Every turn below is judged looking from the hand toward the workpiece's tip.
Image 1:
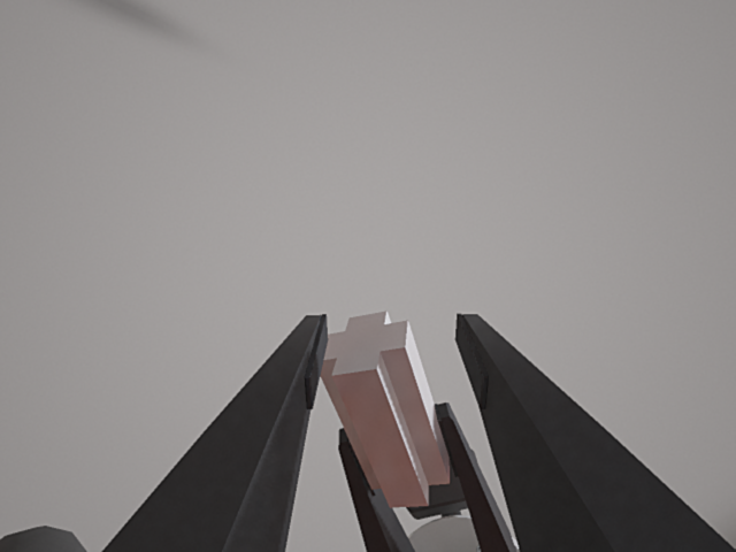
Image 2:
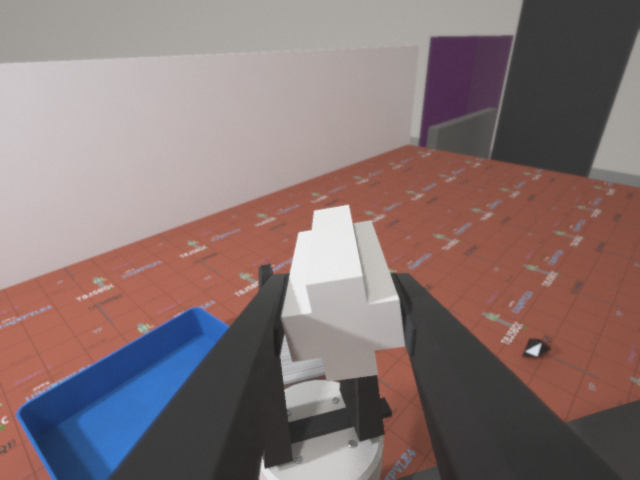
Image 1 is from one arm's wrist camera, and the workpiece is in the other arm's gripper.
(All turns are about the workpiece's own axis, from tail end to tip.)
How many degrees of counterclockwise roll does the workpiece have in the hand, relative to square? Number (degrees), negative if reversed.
10

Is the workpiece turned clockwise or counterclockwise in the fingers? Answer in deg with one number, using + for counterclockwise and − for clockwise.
10
